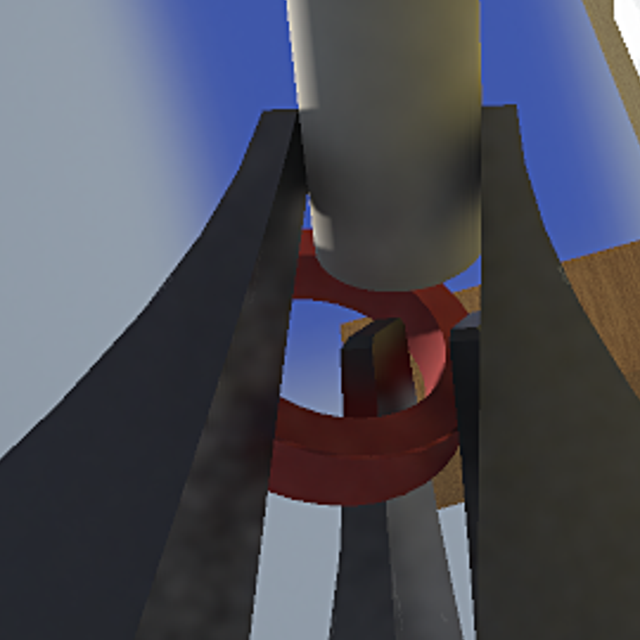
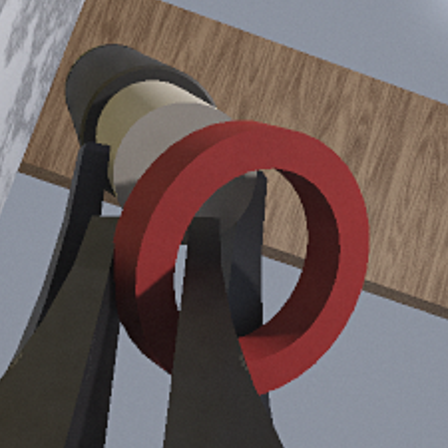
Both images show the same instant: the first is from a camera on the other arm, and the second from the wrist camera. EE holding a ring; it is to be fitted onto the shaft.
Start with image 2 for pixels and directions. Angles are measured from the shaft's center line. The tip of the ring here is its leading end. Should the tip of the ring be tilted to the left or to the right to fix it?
The tip should be tilted to the right.

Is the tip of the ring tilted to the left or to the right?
The tip is tilted to the left.

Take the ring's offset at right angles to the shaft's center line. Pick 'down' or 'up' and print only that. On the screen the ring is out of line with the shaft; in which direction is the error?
down

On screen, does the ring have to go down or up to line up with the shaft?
Up

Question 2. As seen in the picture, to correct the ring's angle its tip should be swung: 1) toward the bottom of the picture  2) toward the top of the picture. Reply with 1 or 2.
1

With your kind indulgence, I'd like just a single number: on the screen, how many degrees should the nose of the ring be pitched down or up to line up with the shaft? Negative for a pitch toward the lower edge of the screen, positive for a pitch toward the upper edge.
-2°

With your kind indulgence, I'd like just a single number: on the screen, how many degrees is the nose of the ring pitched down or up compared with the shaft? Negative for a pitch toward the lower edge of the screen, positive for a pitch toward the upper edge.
+2°

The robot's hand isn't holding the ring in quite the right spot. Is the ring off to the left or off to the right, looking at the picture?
It's off to the right.

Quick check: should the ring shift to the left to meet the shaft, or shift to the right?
It should shift to the left.
